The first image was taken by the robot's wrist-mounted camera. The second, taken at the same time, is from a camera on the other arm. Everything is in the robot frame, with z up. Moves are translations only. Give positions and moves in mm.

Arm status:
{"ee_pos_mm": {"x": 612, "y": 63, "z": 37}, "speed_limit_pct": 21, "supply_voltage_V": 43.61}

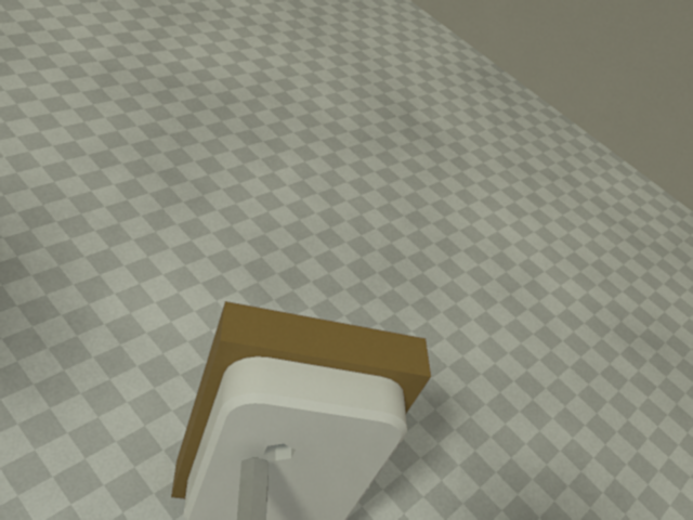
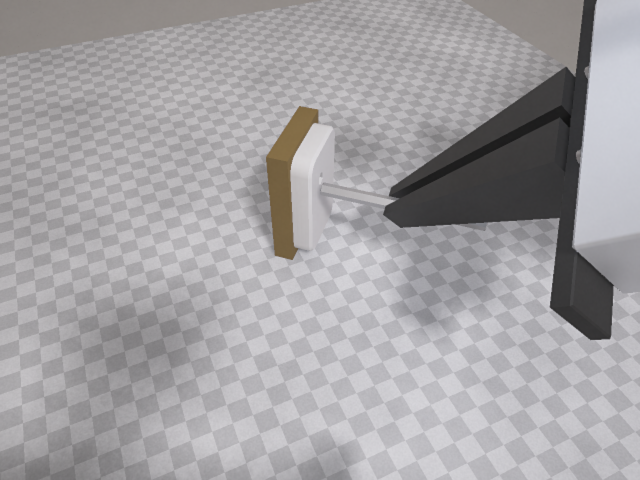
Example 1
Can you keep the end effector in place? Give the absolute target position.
{"x": 612, "y": 63, "z": 37}
